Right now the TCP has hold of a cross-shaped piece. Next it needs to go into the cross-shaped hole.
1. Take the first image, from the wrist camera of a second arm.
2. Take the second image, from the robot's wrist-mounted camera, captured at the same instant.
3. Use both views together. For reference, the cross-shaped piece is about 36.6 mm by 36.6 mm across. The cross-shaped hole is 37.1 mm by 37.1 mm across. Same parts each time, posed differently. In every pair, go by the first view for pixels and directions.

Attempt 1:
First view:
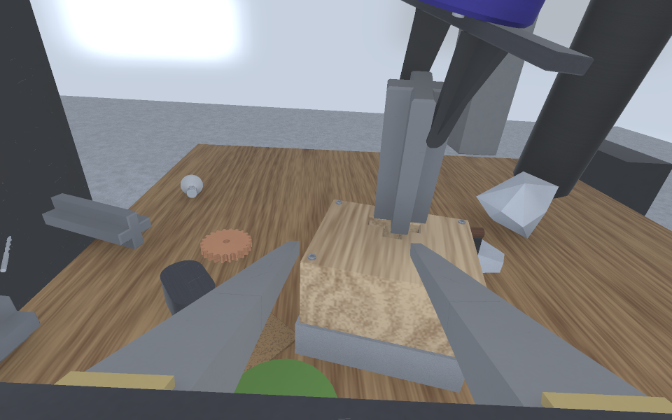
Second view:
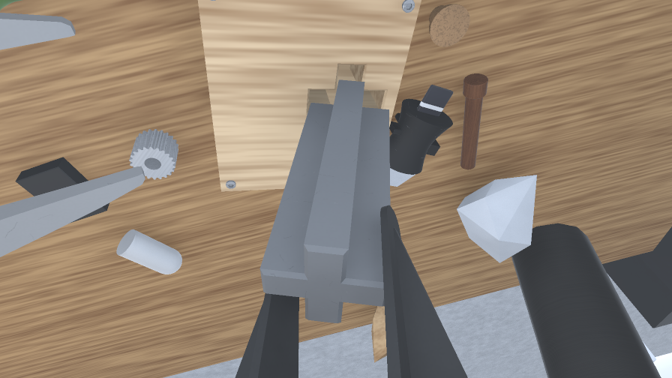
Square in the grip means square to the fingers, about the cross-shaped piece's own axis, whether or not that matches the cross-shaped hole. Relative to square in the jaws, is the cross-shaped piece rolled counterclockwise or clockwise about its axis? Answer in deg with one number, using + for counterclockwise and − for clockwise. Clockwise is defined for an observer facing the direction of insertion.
-28

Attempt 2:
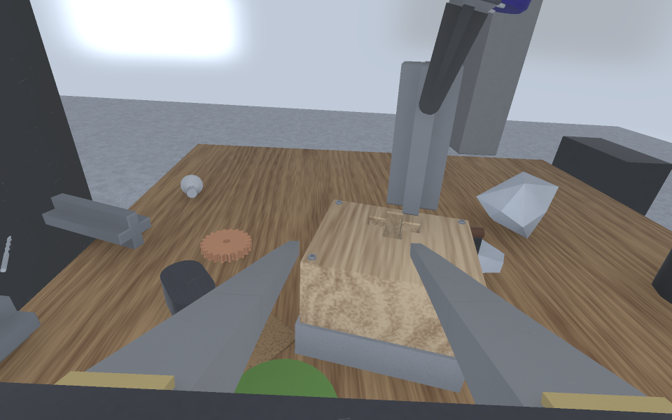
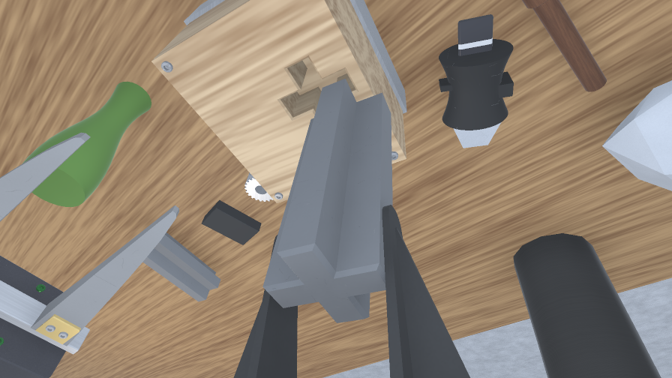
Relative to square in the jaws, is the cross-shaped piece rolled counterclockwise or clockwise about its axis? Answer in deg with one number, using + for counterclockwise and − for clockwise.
0

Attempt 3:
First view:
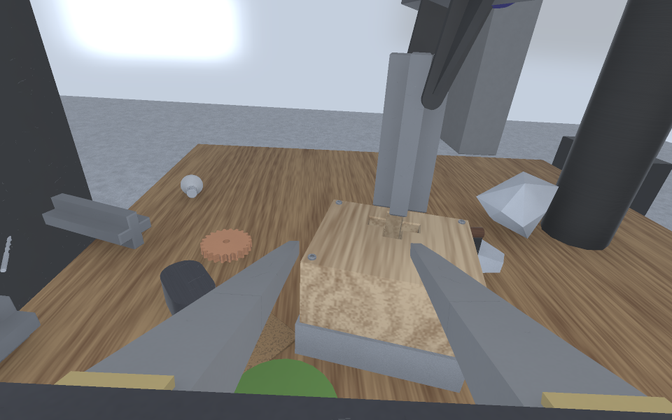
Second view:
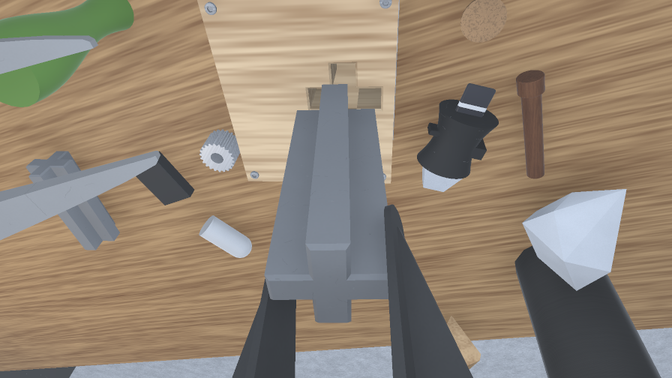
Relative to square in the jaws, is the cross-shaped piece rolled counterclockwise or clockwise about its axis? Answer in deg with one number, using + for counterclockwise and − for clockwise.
-23

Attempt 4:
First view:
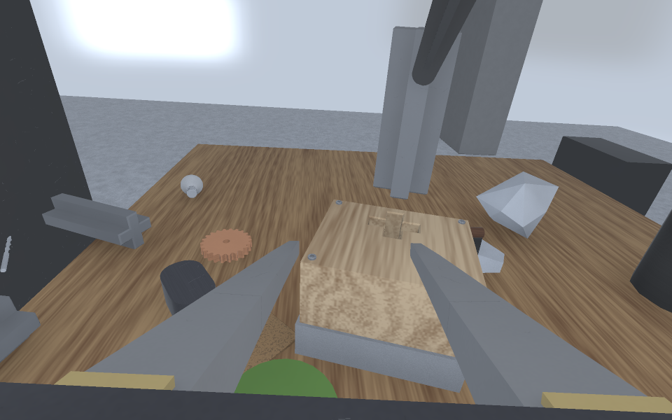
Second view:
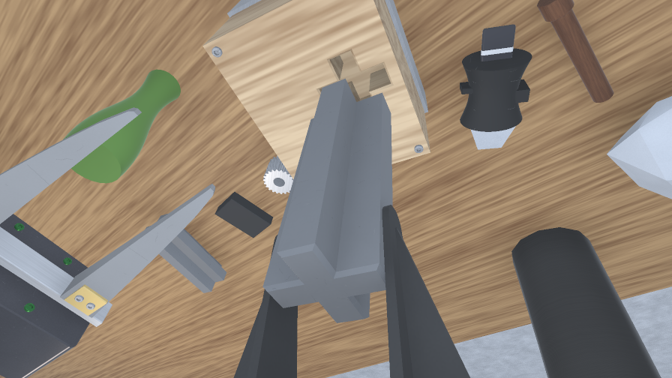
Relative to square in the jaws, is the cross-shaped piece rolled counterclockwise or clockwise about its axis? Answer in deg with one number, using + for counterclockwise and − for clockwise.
0
